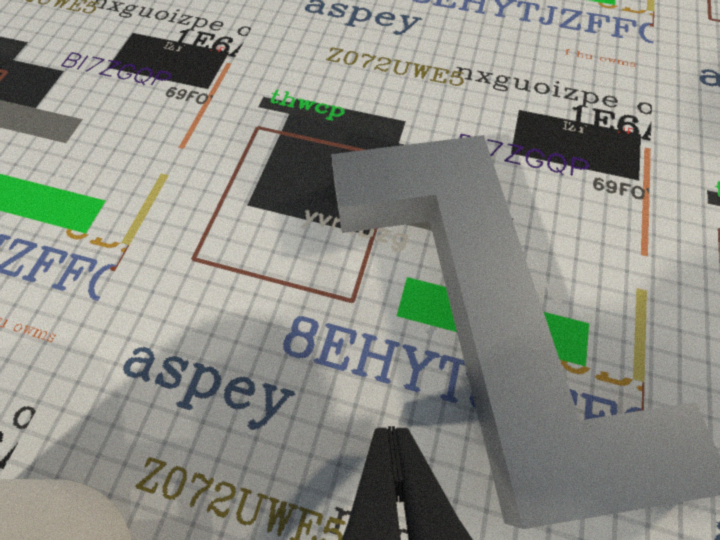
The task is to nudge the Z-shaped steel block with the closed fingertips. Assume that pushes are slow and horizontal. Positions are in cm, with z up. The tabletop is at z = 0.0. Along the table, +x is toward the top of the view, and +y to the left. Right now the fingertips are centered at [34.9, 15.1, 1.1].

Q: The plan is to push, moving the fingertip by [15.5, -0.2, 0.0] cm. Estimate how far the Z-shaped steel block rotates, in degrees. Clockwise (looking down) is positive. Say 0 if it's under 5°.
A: 18
